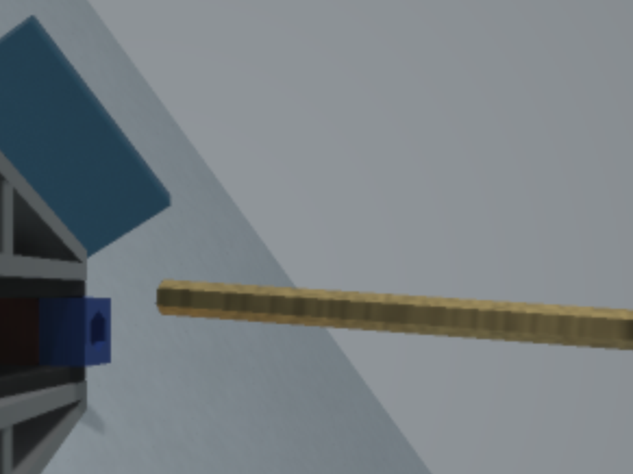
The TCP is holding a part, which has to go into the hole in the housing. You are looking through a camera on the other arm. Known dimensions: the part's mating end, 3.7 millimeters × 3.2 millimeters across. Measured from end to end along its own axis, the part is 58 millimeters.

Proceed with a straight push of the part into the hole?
Not yet. Tilt the part's rear end 4° toward the top of the picture and 4° to the near side, pivoting on its tip. Shift the part 4 mm toward the bottom of the picture. Then guide it straight in.

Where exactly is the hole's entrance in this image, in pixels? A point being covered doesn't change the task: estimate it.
[98, 331]

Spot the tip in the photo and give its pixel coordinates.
[160, 296]

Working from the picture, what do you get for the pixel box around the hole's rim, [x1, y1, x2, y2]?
[90, 311, 105, 351]

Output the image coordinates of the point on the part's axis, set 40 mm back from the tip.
[572, 325]

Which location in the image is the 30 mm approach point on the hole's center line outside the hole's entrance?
[381, 336]

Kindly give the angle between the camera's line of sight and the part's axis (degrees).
73°

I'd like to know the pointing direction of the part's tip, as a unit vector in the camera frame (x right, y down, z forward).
[-0.95, -0.07, 0.31]

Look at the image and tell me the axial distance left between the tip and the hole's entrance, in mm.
7 mm

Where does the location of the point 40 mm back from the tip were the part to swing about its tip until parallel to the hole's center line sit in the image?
[575, 298]

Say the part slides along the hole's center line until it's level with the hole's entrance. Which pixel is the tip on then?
[98, 296]
